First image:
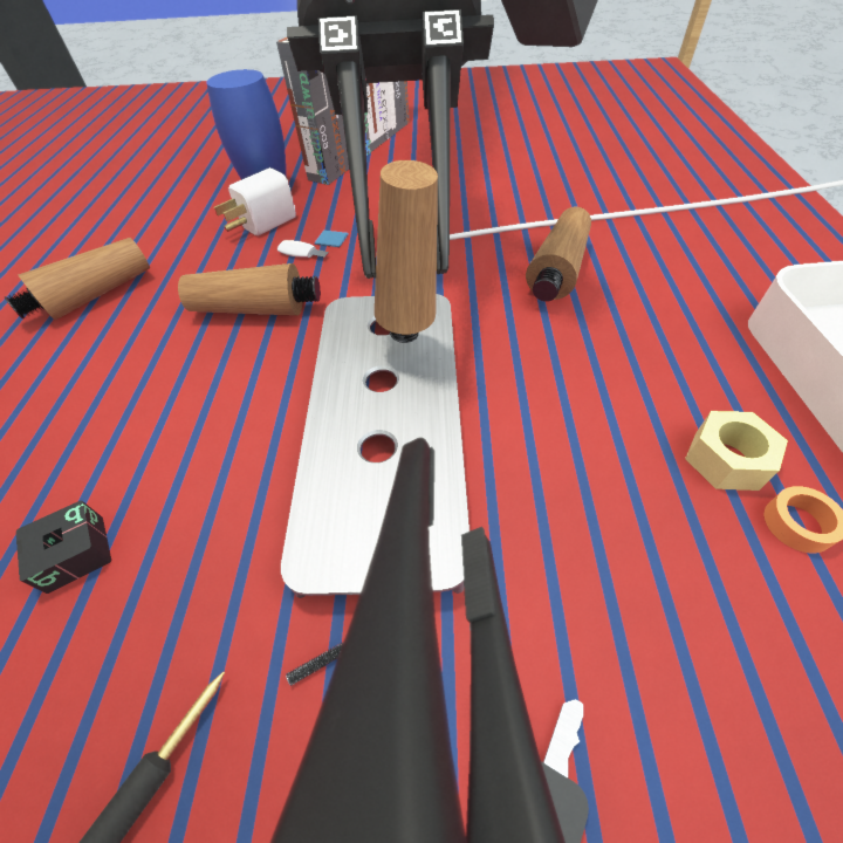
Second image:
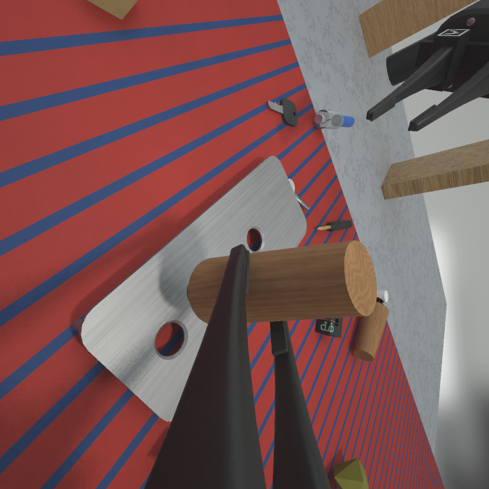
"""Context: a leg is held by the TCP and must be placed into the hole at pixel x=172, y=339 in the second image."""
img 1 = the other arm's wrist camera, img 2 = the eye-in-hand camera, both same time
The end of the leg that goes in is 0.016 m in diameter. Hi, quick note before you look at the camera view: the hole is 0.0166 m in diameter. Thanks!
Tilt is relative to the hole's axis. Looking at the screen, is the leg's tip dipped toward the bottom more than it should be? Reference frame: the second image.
Yes
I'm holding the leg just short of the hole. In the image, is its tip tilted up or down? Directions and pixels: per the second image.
Down
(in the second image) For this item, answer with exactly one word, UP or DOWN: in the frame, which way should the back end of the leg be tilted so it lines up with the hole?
DOWN
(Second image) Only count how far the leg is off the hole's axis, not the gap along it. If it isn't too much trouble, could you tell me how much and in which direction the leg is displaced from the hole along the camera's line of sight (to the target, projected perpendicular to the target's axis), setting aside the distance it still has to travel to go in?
1.2 mm away from the camera
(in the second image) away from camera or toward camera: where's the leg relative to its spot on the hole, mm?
away from camera, 1.2 mm
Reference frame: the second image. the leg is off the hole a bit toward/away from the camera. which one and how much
away, 1.2 mm
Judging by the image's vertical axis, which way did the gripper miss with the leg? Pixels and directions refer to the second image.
Up
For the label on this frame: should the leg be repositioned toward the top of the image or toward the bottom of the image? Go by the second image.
Bottom
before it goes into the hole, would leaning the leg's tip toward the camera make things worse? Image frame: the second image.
no
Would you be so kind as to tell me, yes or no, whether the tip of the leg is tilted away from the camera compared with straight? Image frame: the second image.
Yes
